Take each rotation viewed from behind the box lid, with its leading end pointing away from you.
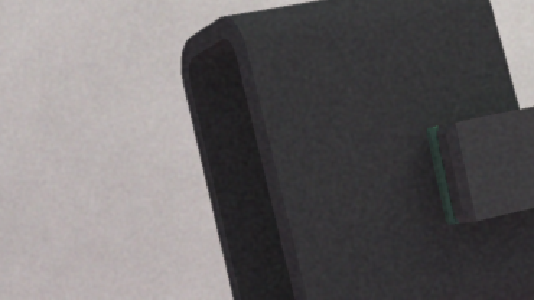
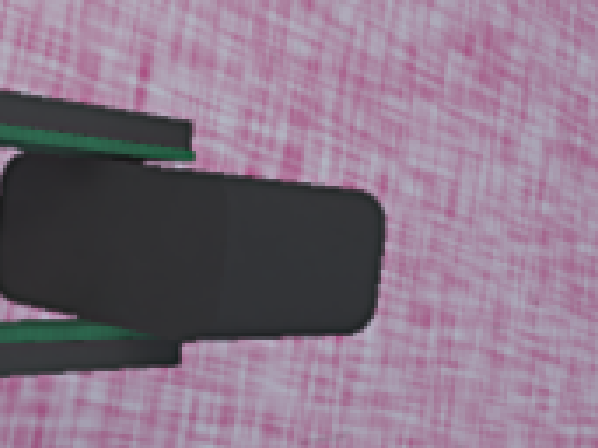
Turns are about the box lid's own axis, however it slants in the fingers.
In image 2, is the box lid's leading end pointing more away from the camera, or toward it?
Away
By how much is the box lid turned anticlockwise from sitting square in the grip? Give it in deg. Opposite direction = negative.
-5
